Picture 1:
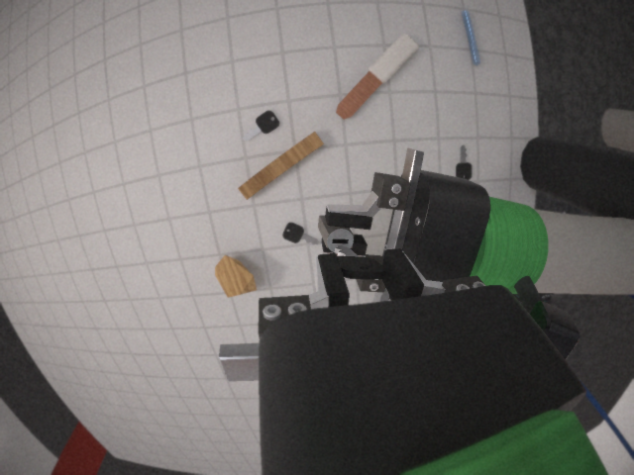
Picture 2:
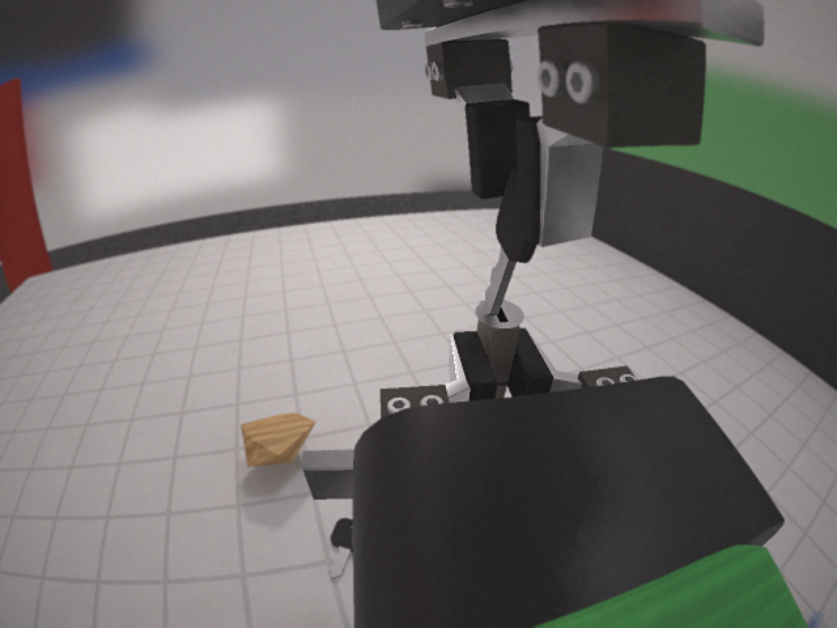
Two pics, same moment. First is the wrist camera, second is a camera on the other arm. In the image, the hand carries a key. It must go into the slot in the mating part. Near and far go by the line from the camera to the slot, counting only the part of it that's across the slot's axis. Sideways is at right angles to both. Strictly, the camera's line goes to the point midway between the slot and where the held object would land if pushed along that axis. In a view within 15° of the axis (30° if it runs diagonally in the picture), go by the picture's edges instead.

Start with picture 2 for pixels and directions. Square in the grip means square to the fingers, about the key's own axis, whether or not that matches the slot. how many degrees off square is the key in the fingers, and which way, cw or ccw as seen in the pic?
8° cw
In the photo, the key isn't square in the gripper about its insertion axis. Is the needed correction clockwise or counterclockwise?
Counterclockwise
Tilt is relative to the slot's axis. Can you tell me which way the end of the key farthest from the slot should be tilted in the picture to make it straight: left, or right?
Left
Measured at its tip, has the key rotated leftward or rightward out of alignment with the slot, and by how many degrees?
Leftward, 9°
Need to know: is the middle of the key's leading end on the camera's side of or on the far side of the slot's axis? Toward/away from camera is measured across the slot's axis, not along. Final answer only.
camera's side
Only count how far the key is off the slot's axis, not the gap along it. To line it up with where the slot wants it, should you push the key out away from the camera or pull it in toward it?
Push out
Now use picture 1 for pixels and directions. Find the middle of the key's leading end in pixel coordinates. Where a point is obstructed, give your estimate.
[339, 248]
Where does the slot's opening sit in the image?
[340, 241]
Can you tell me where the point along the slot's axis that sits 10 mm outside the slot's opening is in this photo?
[344, 249]
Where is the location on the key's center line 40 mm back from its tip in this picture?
[364, 273]
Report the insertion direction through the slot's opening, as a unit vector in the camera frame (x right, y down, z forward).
[-0.15, -0.39, 0.91]
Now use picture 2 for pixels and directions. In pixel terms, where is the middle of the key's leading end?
[487, 312]
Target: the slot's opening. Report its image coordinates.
[499, 313]
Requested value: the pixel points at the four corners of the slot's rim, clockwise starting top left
[491, 304], [499, 304], [508, 322], [499, 322]
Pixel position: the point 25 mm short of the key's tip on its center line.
[512, 237]
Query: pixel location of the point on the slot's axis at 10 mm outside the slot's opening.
[504, 284]
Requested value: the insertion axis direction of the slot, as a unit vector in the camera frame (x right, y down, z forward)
[-0.01, 0.81, 0.59]
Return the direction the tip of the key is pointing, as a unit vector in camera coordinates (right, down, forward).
[-0.18, 0.79, 0.59]
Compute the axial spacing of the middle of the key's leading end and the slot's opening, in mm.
0.4 mm
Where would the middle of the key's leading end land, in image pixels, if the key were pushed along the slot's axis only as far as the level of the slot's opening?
[487, 314]
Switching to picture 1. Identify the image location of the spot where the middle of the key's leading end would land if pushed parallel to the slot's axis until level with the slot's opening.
[339, 247]
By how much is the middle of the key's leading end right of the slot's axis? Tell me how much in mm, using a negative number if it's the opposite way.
-2.2
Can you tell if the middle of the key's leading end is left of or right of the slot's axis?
left
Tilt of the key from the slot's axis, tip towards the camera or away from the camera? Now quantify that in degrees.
away, 7 degrees
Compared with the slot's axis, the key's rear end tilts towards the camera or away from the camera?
towards
